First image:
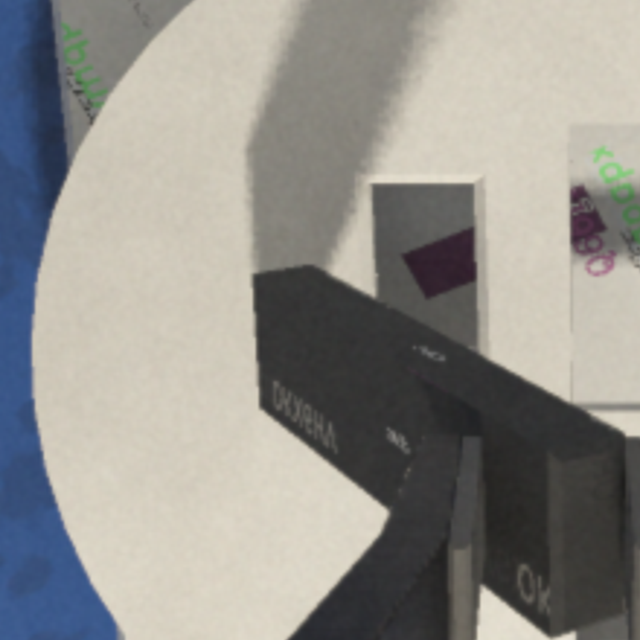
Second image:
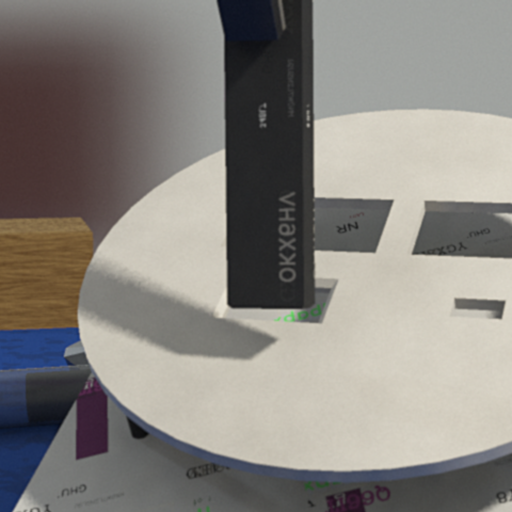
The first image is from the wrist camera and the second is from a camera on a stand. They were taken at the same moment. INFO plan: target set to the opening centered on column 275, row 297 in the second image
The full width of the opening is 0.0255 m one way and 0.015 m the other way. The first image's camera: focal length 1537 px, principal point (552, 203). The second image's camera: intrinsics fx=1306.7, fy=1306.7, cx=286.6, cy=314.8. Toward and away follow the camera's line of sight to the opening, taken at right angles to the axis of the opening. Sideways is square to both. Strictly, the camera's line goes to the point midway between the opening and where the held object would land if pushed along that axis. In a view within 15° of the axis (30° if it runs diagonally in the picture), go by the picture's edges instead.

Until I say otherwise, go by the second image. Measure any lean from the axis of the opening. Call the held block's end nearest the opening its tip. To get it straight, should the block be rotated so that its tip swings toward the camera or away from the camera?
Away from the camera
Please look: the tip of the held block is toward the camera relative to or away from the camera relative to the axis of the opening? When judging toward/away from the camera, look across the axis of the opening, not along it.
toward
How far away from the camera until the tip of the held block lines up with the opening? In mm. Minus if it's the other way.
19.0
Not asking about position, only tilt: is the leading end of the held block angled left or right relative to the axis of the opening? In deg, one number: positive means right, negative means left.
-10
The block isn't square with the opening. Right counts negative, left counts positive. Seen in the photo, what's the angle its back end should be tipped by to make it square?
10°
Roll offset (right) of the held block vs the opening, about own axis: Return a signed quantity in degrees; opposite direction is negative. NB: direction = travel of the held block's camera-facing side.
-1
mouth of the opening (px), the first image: (423, 271)
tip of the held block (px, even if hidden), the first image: (283, 334)
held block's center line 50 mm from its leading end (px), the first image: (452, 446)
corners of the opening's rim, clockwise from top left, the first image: (367, 186), (472, 186), (477, 354), (375, 354)
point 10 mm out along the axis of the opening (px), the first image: (413, 294)
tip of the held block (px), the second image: (271, 308)
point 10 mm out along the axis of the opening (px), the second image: (270, 266)
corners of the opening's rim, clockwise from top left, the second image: (236, 278), (330, 282), (316, 318), (220, 313)
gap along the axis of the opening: 11.2 mm
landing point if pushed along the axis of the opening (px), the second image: (277, 344)
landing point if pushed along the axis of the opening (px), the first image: (300, 307)
